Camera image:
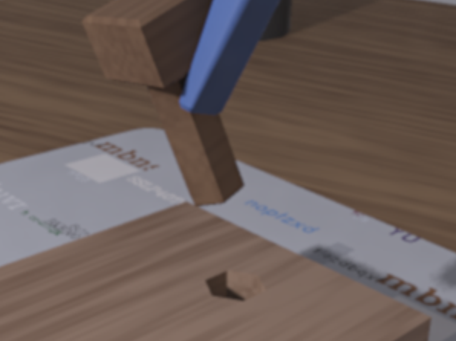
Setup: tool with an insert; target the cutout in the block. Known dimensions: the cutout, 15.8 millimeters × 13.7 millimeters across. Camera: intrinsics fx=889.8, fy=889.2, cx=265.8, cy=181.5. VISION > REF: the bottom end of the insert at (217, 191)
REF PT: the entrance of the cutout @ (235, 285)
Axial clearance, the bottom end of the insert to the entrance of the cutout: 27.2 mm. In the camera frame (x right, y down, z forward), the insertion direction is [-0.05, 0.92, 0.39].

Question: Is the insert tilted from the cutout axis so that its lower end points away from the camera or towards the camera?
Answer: Away

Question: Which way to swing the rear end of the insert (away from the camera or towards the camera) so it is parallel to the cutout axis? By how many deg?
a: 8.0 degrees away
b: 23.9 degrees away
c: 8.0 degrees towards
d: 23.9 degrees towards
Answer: a
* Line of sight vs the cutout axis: 60.5 degrees

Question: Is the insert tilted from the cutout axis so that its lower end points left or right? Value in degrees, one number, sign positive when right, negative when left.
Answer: 19.4

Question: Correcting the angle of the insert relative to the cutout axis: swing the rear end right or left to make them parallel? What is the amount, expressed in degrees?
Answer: 19.4 degrees right
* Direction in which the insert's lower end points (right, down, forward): [0.28, 0.82, 0.50]
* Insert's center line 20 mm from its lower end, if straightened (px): (220, 109)

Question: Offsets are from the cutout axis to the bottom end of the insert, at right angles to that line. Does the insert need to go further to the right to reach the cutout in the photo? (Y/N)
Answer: Y

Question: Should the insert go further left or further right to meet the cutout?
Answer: right
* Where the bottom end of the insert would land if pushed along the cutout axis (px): (214, 293)

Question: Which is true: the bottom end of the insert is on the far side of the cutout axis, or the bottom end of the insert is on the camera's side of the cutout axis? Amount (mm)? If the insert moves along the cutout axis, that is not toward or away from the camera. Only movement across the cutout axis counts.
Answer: 4.6 mm to the camera's side

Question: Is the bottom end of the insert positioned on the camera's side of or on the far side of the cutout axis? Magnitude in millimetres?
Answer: 4.6 mm to the camera's side
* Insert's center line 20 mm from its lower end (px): (189, 117)
